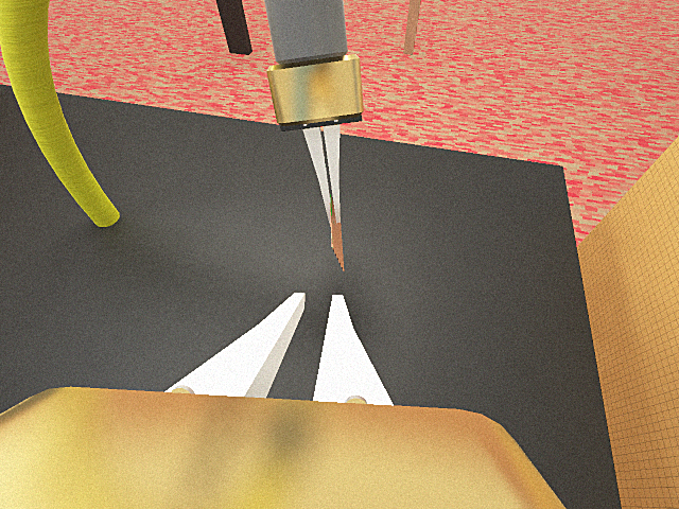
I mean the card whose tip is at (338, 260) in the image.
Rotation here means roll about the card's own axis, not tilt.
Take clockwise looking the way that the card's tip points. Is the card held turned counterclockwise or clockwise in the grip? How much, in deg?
clockwise, 9°

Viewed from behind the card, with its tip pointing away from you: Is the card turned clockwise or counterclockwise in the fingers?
clockwise

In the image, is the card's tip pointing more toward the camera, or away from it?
toward
